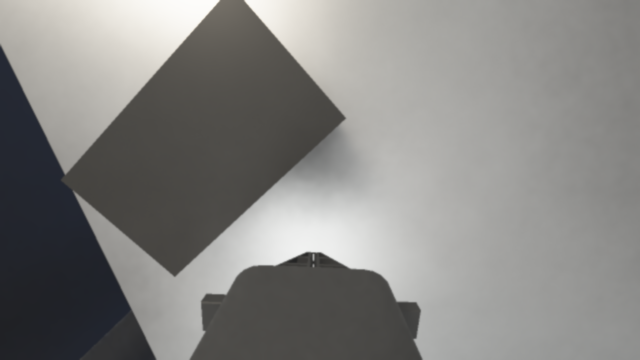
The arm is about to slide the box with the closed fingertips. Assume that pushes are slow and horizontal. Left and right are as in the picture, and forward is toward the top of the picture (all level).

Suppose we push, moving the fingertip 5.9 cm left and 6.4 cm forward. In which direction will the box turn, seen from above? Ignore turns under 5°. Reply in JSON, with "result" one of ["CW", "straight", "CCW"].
{"result": "straight"}

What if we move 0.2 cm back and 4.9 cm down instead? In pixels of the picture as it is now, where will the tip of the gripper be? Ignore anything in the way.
[315, 228]

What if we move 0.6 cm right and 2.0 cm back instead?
[322, 282]

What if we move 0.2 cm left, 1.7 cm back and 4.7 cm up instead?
[306, 338]
